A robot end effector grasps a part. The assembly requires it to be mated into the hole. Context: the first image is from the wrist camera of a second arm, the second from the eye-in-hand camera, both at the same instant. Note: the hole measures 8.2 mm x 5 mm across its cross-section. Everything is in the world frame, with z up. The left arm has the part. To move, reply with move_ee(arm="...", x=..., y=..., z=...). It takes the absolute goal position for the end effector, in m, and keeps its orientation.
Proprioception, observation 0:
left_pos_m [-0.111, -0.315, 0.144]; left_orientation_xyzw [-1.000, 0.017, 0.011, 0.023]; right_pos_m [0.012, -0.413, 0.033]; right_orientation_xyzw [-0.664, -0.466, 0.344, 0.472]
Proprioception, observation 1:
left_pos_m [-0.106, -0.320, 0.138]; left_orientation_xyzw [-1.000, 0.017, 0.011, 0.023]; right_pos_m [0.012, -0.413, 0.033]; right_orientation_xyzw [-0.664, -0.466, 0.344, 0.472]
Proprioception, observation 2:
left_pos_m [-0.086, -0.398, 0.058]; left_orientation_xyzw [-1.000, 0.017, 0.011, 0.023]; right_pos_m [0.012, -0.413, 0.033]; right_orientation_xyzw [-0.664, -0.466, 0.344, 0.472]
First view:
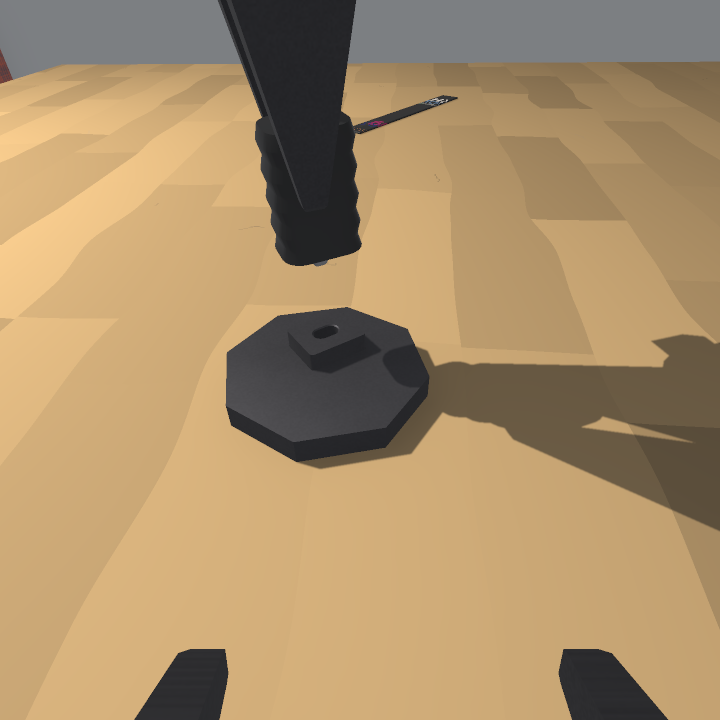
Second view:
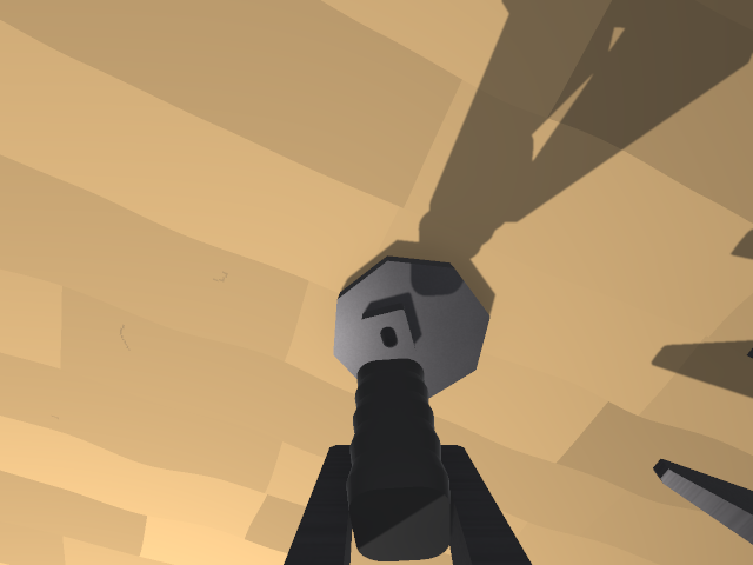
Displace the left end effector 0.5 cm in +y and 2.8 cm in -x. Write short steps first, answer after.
Now at [-0.086, -0.398, 0.058]
Move by [-0.028, 0.005, 0.000]
x: -0.086 - 0.028 = -0.114
y: -0.398 + 0.005 = -0.393
z: 0.058 + 0.000 = 0.058
Final answer: move_ee(arm="left", x=-0.114, y=-0.393, z=0.058)

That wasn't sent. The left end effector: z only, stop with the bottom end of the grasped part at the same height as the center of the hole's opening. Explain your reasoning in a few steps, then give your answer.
Now at [-0.086, -0.398, 0.058]
Move by [0.000, 0.000, -0.023]
x: -0.086 + 0.000 = -0.086
y: -0.398 + 0.000 = -0.398
z: 0.058 - 0.023 = 0.035
Final answer: move_ee(arm="left", x=-0.086, y=-0.398, z=0.035)
